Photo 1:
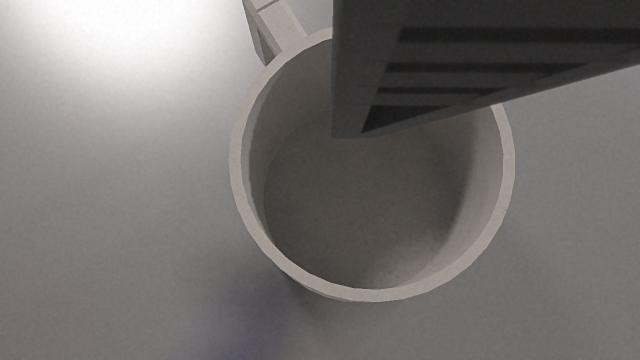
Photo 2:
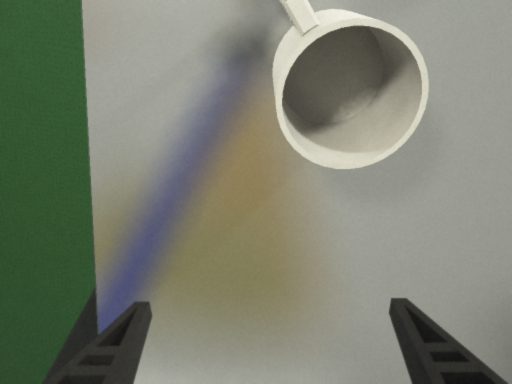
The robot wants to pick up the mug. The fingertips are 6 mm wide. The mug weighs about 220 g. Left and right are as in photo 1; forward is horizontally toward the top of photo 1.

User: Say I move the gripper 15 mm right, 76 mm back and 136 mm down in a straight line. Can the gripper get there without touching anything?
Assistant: Yes
